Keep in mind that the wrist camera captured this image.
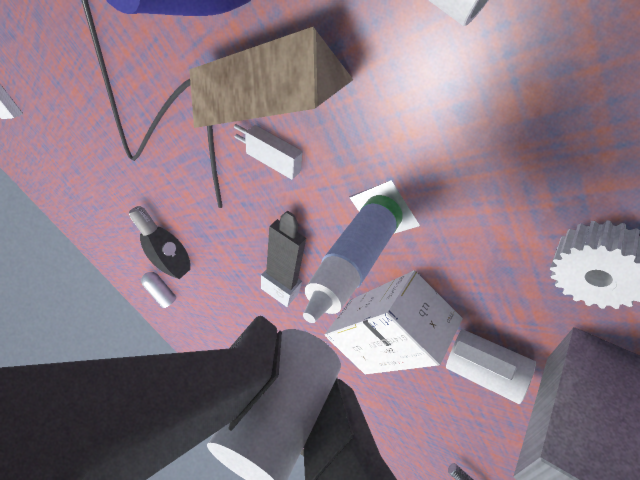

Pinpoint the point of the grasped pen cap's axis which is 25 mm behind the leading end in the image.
(256, 446)
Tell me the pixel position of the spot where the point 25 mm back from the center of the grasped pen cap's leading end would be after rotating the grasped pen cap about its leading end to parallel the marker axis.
(249, 443)
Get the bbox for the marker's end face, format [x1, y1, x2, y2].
[302, 312, 315, 323]
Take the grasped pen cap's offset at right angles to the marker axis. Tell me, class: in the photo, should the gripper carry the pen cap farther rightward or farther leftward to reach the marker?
It should carry it farther leftward.
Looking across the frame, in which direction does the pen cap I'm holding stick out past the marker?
To the right.
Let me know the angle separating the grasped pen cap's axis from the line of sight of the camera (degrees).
63.2°
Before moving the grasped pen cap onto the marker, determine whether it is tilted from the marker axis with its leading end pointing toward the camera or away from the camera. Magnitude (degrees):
away, 1.9°
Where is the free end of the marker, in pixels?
(309, 318)
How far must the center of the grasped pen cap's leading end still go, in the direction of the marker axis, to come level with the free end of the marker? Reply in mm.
11 mm
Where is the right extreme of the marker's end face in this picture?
(314, 322)
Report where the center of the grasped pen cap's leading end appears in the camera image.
(309, 352)
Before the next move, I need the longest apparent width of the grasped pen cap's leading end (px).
70 px
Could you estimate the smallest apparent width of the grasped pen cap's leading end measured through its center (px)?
33 px
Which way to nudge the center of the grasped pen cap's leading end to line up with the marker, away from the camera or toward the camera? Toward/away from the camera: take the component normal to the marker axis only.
away
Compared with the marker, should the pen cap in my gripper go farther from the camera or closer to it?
It should go farther from the camera.
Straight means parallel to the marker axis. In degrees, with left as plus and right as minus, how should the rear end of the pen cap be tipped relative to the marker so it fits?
+3.4°
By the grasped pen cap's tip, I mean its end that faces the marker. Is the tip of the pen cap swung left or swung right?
It's swung left.
